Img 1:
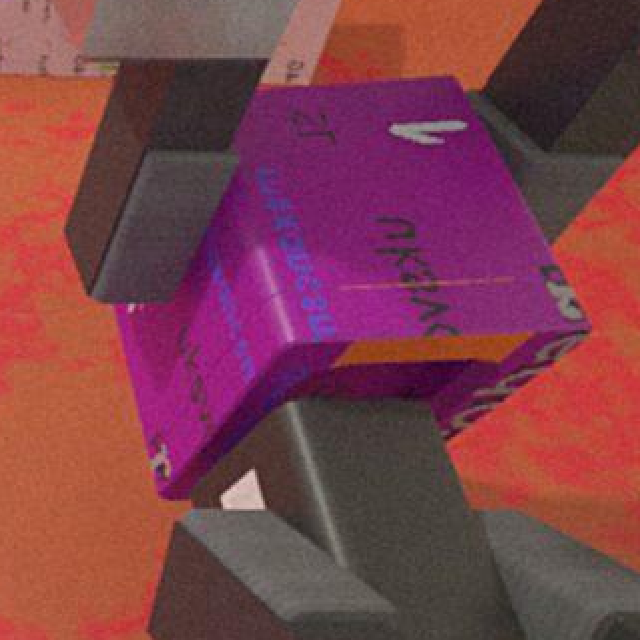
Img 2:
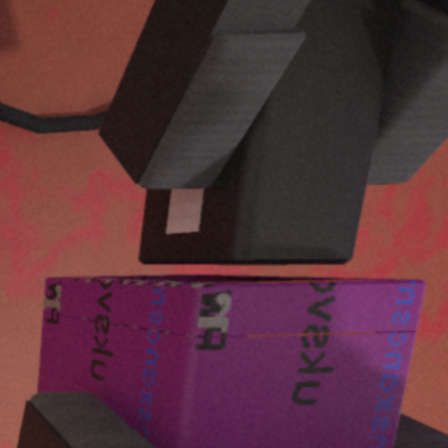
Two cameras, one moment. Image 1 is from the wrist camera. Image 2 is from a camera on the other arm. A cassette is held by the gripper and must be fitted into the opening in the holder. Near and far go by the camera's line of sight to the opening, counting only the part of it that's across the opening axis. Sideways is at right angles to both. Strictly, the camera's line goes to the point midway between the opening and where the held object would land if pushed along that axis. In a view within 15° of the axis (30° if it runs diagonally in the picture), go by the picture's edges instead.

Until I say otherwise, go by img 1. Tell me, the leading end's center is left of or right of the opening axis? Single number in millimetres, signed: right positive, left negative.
-4.9

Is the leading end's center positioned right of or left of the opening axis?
left

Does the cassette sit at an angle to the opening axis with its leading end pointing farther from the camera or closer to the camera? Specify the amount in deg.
farther, 0.6°

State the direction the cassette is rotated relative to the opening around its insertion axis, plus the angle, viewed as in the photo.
clockwise, 4.8°

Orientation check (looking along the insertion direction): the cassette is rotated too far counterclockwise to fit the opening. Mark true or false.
False
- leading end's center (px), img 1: (296, 448)
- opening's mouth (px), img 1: (339, 430)
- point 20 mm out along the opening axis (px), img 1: (393, 582)
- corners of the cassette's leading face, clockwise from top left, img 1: (188, 489), (287, 396), (427, 398), (303, 491)
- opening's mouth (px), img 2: (200, 278)
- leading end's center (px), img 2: (231, 264)
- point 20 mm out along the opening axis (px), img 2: (216, 144)
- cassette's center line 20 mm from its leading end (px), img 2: (251, 131)
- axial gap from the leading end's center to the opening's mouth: 2.0 mm
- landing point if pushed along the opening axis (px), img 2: (229, 277)
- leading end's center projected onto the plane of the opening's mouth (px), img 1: (291, 434)
